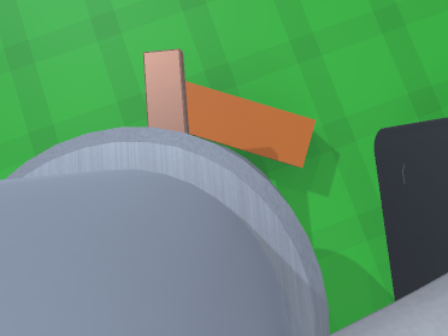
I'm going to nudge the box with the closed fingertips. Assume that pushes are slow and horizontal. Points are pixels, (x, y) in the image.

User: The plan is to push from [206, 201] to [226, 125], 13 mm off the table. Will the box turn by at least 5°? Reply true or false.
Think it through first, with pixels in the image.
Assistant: In the image, it goes mostly up.
The center of mass is at [242, 125].
The push's line passes left of the center of mass.
Pushing up, left of the center of mass, turns it clockwise.
Answer: true
